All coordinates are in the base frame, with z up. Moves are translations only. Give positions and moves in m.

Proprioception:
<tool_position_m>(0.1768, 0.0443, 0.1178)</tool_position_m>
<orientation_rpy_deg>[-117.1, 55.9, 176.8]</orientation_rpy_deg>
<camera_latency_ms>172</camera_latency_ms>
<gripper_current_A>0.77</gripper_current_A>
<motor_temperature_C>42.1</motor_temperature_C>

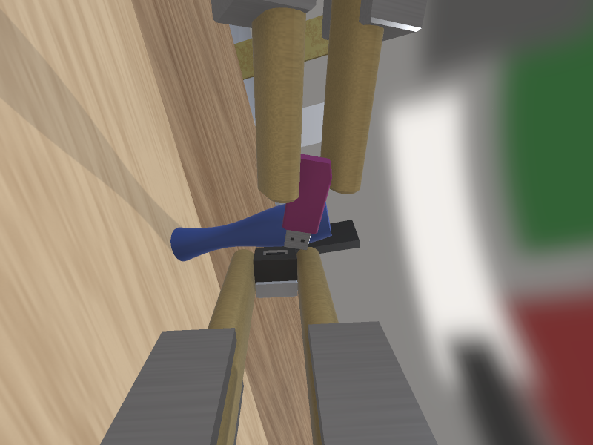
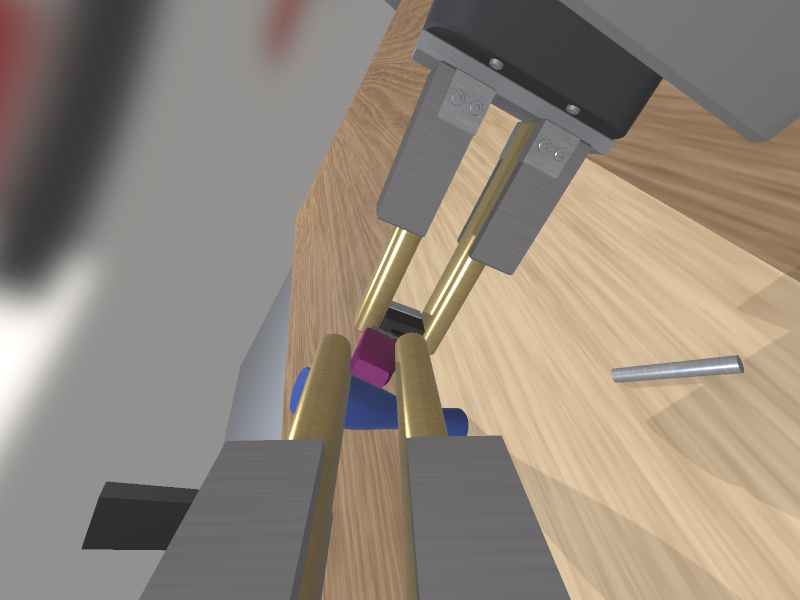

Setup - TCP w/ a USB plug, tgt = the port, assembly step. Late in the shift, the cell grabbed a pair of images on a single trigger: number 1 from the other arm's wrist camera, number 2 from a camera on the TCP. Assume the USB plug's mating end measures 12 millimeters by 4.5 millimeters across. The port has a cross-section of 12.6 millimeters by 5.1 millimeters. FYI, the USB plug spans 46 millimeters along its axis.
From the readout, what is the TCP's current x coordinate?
0.1768
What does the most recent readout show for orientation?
[-117.1, 55.9, 176.8]
